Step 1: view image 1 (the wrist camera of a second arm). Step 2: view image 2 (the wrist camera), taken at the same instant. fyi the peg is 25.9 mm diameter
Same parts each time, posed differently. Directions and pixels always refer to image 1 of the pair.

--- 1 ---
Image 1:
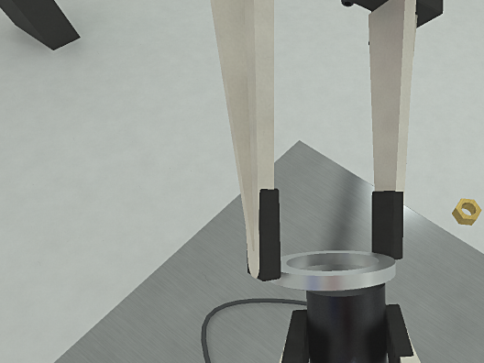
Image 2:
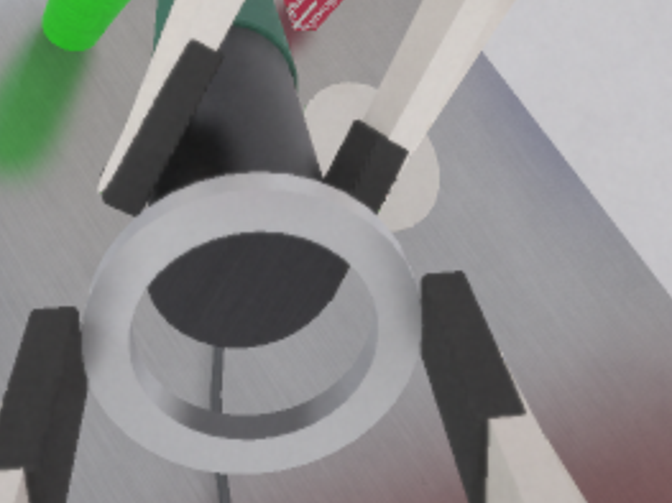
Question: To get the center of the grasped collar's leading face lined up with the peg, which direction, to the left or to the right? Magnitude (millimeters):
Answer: Right, 4.0 mm
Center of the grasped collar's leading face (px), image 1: (333, 273)
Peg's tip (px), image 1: (345, 283)

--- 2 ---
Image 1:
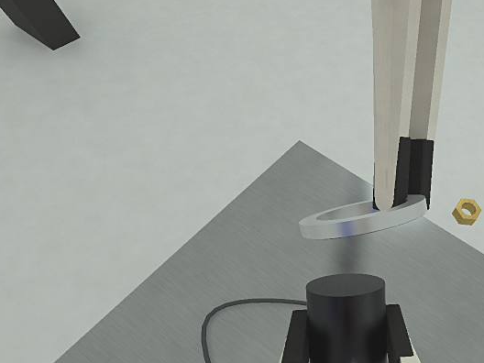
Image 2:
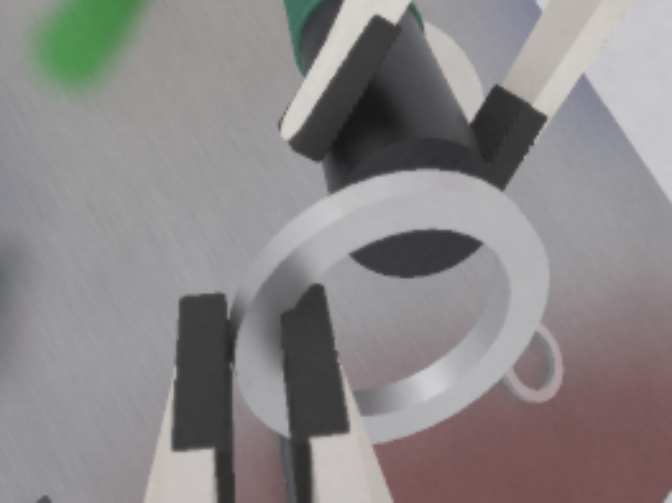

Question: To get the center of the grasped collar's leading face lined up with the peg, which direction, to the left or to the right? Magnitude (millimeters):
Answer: Left, 7.0 mm
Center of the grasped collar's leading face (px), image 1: (364, 221)
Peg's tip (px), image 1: (345, 283)

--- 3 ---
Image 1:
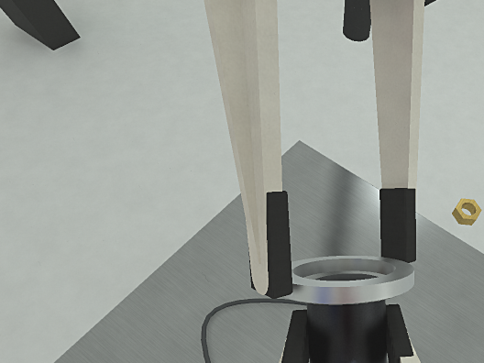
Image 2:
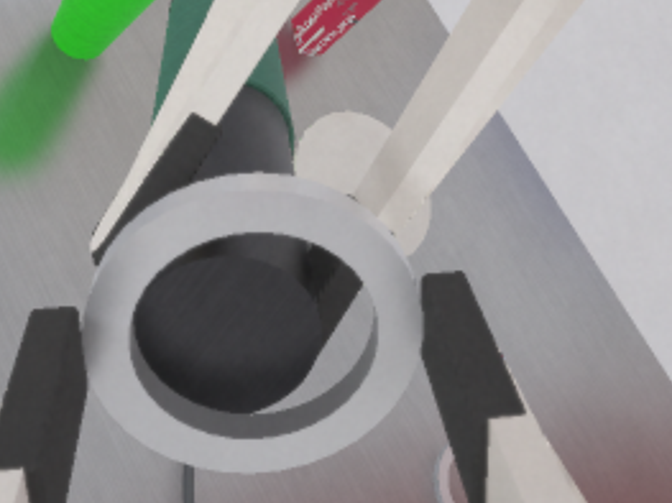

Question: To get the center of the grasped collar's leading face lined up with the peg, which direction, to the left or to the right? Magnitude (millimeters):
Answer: Right, 0.3 mm
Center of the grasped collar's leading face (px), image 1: (344, 282)
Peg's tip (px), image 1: (345, 283)

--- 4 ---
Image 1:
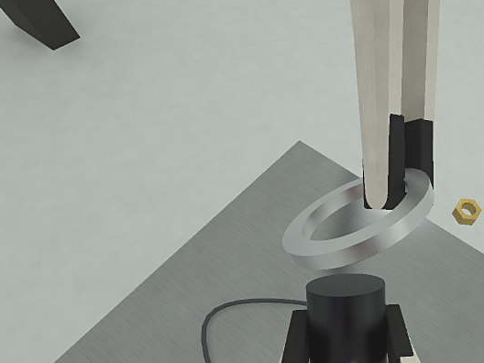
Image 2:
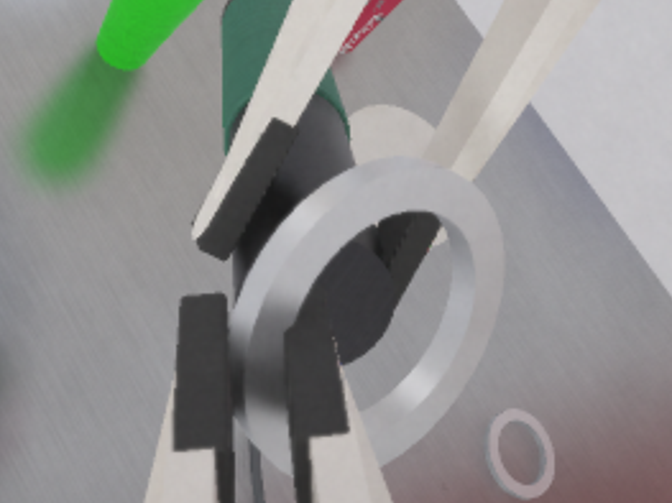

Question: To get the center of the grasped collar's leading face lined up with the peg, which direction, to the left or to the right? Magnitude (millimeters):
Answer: Left, 4.9 mm
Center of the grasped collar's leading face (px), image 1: (360, 219)
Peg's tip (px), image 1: (345, 283)

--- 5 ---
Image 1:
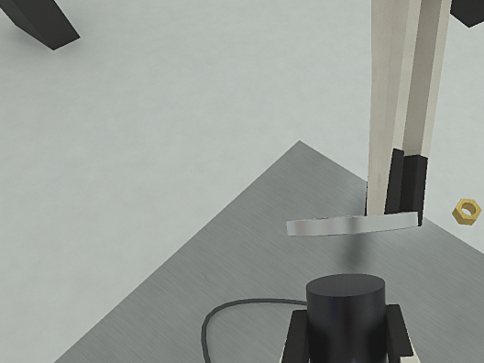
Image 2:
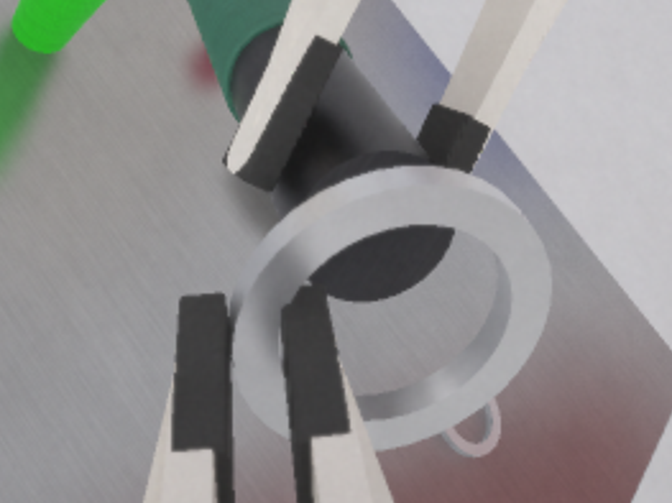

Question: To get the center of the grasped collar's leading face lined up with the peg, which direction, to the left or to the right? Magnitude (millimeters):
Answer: Left, 3.2 mm
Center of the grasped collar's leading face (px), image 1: (353, 229)
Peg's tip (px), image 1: (345, 283)

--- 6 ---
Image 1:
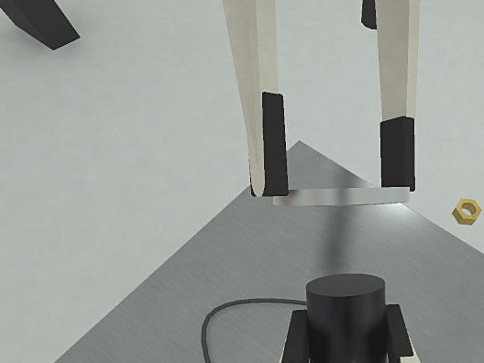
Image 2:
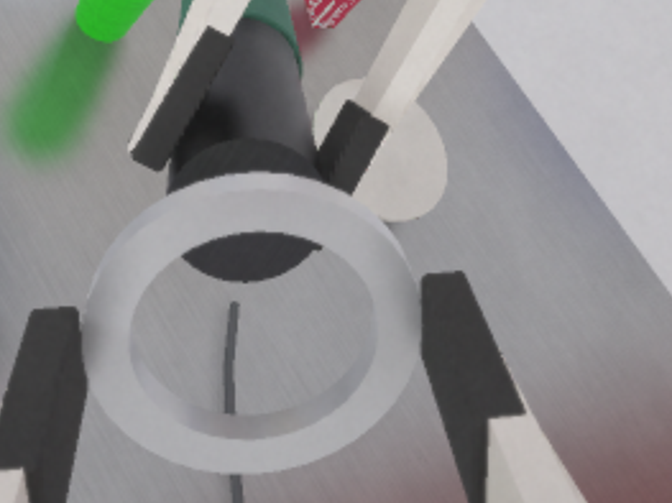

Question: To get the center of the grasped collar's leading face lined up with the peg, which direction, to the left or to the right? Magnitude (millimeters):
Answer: 0.0 mm
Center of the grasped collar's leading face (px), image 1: (343, 202)
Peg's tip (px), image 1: (345, 283)
